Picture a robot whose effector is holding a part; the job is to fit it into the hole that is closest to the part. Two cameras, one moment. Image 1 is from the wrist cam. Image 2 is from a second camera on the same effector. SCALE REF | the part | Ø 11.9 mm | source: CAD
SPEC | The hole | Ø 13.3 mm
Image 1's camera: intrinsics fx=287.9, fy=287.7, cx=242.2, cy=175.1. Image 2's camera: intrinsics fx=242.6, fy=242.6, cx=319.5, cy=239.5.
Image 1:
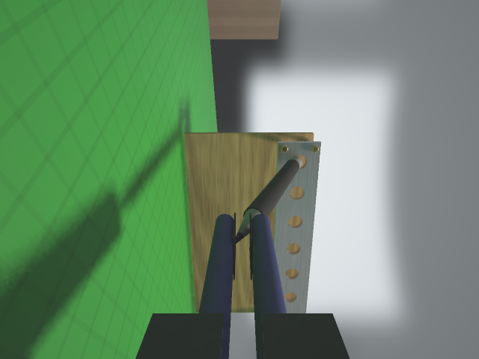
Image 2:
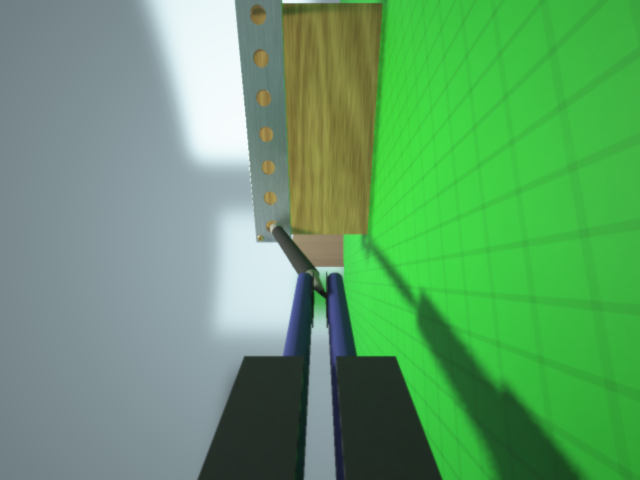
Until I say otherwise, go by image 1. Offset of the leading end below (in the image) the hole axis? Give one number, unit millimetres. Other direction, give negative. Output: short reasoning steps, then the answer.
Leading end at (295, 162), hole at (299, 162)
Gap along the axis ≈ 3.0 mm
Pushed straight in, it lands at (294, 161)
Its miss has a component of 1.0 px up in the image
Scale that way ≈ 1.09 px/mm
Offset = 1.0 / 1.09 = 0.9 mm
Answer: -0.9
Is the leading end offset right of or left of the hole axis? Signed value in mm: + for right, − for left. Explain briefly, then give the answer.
Leading end at (295, 162), hole at (299, 162)
Gap along the axis ≈ 3.0 mm
Pushed straight in, it lands at (294, 161)
Its miss has a component of 4.4 px left
Scale that way ≈ 1.13 px/mm
Offset = 4.4 / 1.13 = 3.9 mm
Answer: -3.9
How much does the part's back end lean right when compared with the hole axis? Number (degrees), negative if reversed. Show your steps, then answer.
Leading end at (295, 162)
50 mm back along its center line: (282, 180)
If it were straight, that would be at (307, 181)
The difference has a component of 24.9 px left
At about 1.4 px/mm, that's 24.9 / 1.4 = 17.8 mm
Its back end leans asin(17.8 / 50) = 21° that way, so its leading end points right
Answer: -21
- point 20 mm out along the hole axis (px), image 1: (303, 169)
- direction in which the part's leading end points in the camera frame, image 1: [0.36, -0.30, 0.89]
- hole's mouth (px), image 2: (272, 226)
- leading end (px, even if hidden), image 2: (275, 228)
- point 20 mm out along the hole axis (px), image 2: (268, 232)
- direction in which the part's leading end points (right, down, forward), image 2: [-0.36, -0.31, 0.88]
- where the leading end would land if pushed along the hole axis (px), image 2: (275, 227)
